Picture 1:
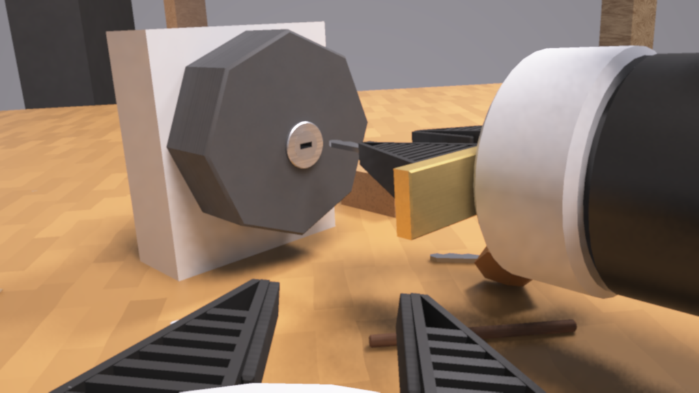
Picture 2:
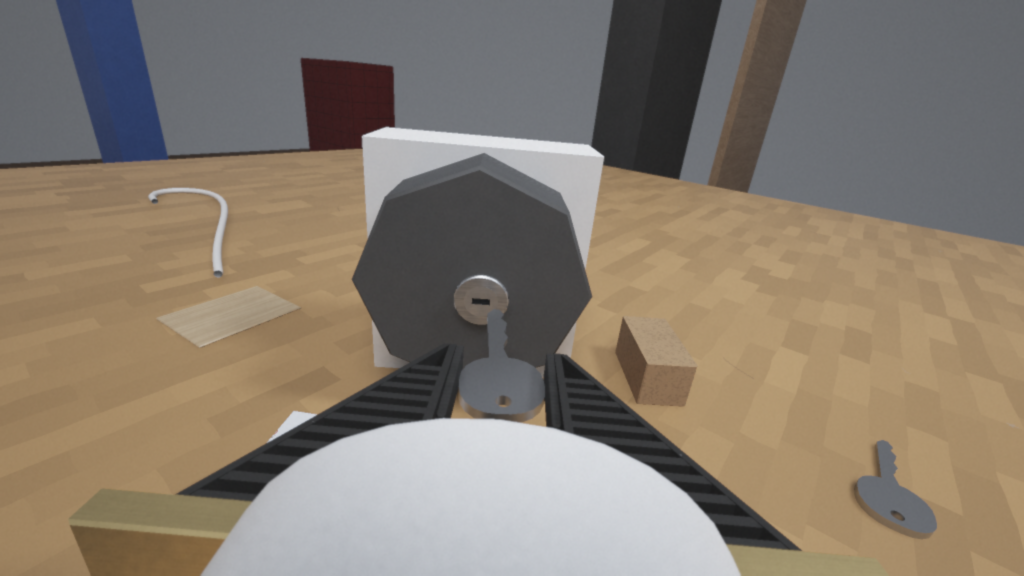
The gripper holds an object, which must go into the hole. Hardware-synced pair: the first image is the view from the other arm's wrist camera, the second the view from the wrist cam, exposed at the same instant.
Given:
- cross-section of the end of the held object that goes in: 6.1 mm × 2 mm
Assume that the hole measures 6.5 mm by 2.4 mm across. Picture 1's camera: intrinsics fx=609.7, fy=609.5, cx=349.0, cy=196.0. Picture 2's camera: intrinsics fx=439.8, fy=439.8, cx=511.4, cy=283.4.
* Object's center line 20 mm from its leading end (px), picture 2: (498, 346)
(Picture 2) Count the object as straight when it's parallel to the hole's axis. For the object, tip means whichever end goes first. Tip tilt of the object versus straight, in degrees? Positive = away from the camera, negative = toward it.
-2°
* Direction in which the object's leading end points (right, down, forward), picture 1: [-0.74, -0.19, 0.64]
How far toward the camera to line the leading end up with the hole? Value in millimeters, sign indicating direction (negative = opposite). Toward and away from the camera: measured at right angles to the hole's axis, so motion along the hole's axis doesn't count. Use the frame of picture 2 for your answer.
-1.4
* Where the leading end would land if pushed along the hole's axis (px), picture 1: (315, 140)
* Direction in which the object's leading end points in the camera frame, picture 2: [-0.07, -0.46, 0.89]
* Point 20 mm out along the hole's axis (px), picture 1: (339, 151)
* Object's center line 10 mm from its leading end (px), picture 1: (348, 145)
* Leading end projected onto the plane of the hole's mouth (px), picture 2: (496, 299)
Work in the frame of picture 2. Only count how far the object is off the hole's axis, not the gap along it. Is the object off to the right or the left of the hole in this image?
The right
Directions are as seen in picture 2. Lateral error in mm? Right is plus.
5.6 mm
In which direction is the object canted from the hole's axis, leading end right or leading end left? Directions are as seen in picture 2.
Left
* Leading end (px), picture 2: (496, 311)
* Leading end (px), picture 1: (330, 142)
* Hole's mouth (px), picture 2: (480, 301)
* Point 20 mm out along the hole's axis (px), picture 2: (477, 330)
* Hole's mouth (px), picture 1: (306, 145)
